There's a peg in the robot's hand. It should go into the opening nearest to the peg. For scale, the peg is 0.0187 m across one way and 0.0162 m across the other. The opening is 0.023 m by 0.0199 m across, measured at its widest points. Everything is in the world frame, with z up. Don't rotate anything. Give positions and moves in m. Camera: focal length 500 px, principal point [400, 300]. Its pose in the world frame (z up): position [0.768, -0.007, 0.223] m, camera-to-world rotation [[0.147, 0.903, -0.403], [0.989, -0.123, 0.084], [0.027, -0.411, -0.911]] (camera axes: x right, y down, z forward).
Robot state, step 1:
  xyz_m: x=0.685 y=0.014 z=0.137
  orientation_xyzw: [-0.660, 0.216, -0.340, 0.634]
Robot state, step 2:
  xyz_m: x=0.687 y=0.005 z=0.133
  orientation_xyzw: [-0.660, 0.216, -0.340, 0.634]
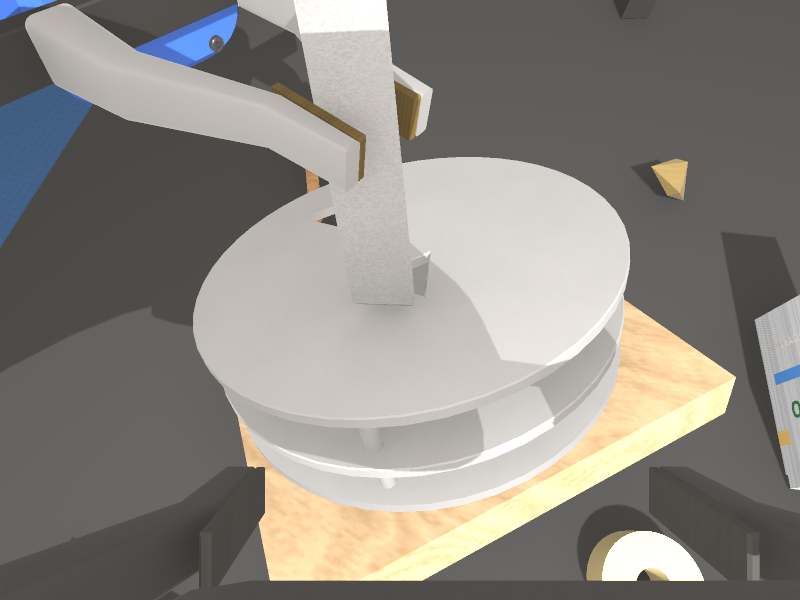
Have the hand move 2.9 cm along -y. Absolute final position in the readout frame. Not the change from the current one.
x=0.687 y=-0.024 z=0.133
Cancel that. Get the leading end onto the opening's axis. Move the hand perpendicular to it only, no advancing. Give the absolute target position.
x=0.676 y=0.012 z=0.128
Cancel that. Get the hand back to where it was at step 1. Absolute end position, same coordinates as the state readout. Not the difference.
x=0.685 y=0.014 z=0.137
